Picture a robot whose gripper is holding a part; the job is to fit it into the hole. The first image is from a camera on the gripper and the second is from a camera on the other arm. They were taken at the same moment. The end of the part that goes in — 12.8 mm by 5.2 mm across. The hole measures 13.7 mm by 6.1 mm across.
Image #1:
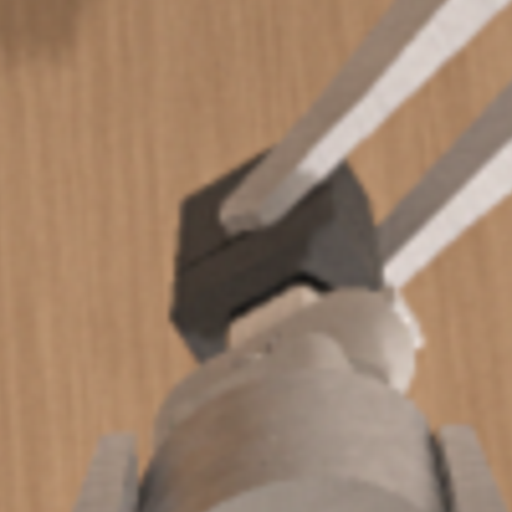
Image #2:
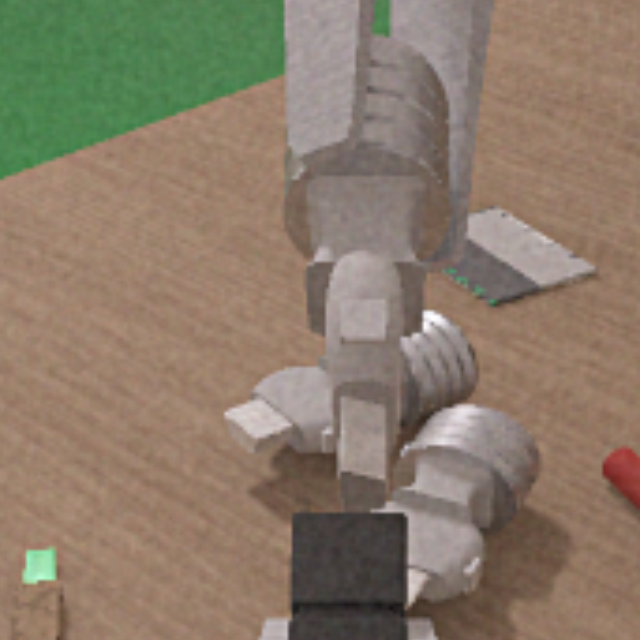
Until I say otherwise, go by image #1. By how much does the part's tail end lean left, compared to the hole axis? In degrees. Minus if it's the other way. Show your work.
Tip at (278, 325)
30 mm back along its center line: (283, 459)
If it were straight, that would be at (284, 459)
The difference has a component of 0.5 px left
At about 12.18 px/mm, that's 0.5 / 12.18 = 0.0 mm
Its tail end leans asin(0.0 / 30) = 0° that way
Final answer: 0

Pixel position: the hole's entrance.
(280, 314)

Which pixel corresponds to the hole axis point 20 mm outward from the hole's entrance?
(284, 394)

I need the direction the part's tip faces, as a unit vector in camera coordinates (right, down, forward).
[0.00, -0.43, 0.90]

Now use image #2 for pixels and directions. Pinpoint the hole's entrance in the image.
(350, 547)

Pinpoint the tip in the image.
(363, 494)

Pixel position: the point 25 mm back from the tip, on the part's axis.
(365, 300)

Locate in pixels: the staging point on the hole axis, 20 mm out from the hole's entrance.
(353, 386)

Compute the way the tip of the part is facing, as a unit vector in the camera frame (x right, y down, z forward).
[-0.01, 0.94, -0.34]

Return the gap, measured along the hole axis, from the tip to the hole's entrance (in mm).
6.2

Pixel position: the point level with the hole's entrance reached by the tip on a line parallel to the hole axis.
(362, 546)

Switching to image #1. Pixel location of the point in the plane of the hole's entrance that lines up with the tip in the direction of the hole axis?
(277, 302)
